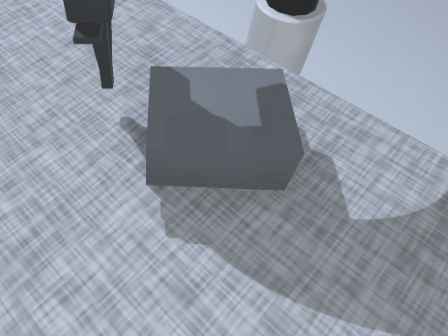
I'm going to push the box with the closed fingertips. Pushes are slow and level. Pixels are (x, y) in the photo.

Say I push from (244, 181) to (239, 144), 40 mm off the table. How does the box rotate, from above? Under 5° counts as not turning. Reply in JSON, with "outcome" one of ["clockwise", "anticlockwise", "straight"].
{"outcome": "anticlockwise"}
